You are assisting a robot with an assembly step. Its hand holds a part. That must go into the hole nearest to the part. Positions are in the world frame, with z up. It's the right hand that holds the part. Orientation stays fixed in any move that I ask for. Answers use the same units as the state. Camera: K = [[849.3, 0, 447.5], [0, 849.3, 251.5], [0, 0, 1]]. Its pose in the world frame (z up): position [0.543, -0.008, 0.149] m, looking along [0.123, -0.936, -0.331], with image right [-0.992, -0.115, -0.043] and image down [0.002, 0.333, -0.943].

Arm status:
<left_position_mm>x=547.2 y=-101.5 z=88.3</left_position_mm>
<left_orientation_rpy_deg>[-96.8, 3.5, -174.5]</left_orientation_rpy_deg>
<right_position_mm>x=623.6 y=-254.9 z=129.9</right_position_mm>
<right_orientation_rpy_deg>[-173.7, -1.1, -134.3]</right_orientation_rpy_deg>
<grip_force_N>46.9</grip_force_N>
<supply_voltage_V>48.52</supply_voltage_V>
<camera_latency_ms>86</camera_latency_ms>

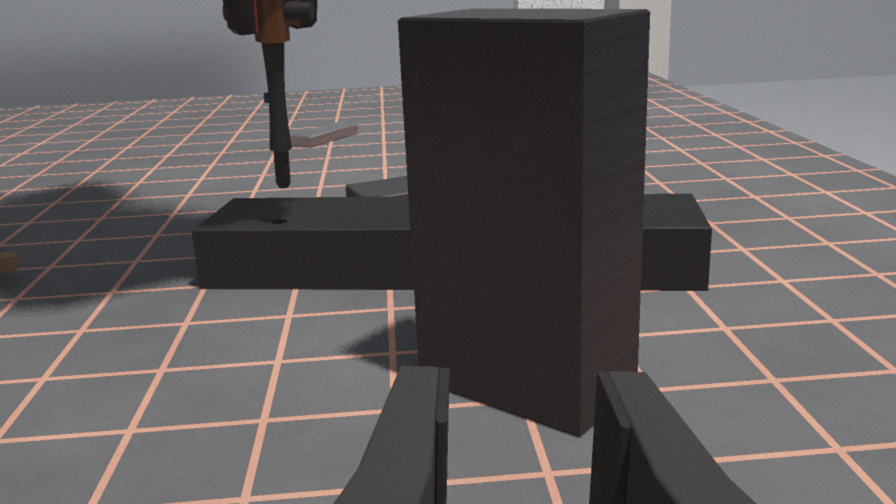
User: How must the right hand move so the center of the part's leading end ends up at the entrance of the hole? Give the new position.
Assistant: x=627.0 y=-256.9 z=117.8
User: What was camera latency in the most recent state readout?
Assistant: 86 ms
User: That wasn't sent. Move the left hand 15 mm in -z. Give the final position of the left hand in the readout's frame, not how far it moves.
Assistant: x=547.2 y=-101.5 z=73.3
